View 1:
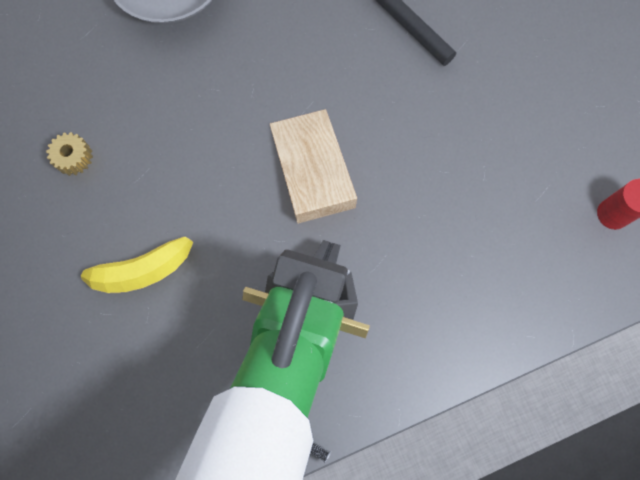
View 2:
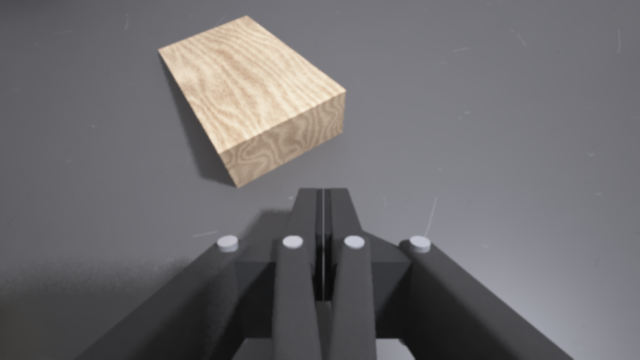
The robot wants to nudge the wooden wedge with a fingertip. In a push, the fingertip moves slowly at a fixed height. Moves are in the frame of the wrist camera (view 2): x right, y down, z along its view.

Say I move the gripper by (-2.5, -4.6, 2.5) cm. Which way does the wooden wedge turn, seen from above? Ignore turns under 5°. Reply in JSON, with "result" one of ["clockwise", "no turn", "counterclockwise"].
{"result": "no turn"}

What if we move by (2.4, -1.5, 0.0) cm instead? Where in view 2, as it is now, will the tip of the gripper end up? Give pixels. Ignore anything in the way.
(389, 176)
